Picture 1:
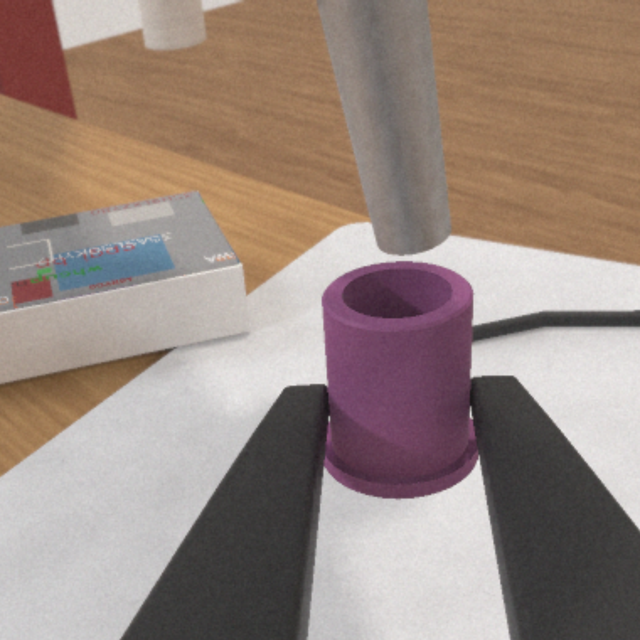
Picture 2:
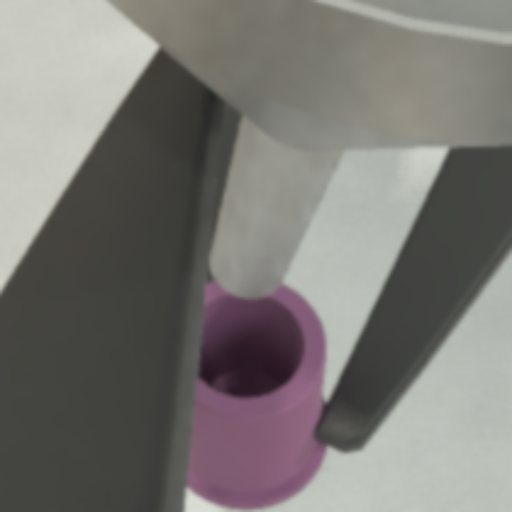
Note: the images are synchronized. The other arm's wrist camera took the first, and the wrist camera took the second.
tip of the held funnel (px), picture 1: (413, 235)
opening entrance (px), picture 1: (396, 292)
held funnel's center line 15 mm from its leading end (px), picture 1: (392, 114)
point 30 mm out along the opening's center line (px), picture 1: (392, 47)
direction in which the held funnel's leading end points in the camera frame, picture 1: [0.25, 0.73, 0.64]
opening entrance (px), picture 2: (245, 344)
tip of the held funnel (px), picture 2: (247, 264)
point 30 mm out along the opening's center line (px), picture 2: (245, 209)
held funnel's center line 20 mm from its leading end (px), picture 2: (281, 168)
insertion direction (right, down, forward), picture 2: [0.04, 0.55, 0.83]
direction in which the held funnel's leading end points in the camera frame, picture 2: [-0.13, 0.55, 0.82]
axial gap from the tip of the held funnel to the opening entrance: 9.8 mm
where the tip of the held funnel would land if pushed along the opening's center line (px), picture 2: (247, 305)
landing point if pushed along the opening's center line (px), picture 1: (414, 309)
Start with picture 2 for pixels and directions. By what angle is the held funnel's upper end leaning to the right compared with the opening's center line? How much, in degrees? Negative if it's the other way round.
10
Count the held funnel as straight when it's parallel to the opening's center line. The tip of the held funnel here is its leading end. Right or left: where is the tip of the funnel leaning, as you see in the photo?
left
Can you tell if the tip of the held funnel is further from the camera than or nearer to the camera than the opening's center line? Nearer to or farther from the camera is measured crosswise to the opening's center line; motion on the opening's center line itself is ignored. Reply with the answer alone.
further
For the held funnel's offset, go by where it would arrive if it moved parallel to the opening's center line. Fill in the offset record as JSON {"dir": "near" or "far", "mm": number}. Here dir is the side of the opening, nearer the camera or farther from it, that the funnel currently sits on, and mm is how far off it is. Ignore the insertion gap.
{"dir": "far", "mm": 5.3}
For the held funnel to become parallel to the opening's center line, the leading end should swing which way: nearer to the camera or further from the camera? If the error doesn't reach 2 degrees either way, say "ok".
ok
